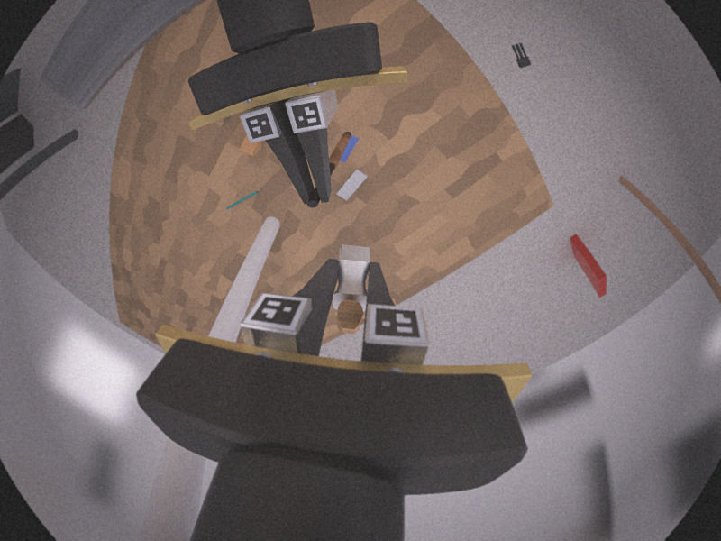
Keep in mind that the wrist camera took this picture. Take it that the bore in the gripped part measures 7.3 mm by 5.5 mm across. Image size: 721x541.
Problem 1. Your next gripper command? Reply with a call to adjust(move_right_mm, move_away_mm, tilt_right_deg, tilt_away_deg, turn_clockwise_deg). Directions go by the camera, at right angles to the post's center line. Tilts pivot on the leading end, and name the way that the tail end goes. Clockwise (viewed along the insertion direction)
adjust(-31.6, -7.1, -4, -3, -17)
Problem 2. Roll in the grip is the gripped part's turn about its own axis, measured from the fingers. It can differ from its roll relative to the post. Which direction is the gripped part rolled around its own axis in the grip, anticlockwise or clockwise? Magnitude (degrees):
clockwise, 5°
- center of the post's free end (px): x=312, y=204
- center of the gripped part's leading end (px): x=354, y=254
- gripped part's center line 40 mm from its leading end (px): x=349, y=317
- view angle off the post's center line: 34°
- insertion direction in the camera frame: [0.09, -0.71, 0.69]
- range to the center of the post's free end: 15.7 cm
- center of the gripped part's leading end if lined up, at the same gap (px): x=301, y=229
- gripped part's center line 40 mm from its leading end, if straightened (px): x=344, y=314
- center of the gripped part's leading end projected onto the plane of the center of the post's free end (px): x=358, y=227
